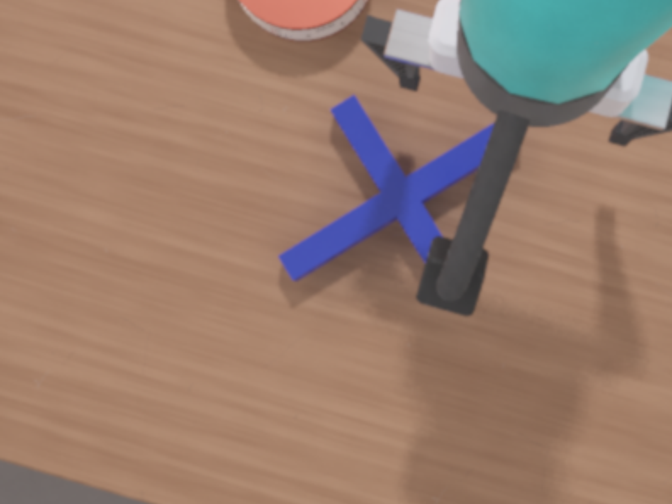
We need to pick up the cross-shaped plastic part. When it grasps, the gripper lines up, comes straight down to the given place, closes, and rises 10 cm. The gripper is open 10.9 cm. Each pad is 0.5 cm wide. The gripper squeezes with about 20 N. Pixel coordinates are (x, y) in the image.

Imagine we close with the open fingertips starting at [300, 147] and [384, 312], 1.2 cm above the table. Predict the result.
It's held firmly, and lifts cleanly.
